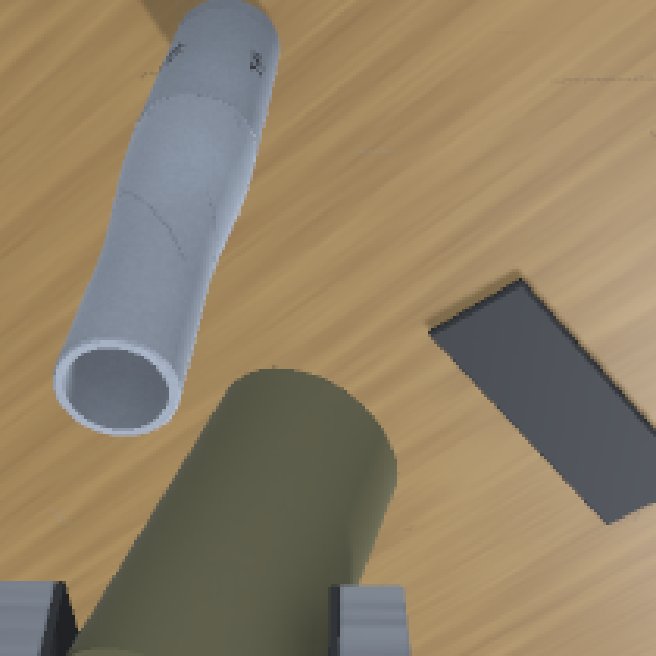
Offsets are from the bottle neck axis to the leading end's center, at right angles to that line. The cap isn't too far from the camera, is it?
No, it isn't.

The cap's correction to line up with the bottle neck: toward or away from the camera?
Away

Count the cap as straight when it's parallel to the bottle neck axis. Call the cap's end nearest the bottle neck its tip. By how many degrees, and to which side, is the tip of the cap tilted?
17° to the right

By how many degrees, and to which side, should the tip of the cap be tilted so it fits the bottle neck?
17° to the left

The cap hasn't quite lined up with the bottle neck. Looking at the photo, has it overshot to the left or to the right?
It has overshot to the right.
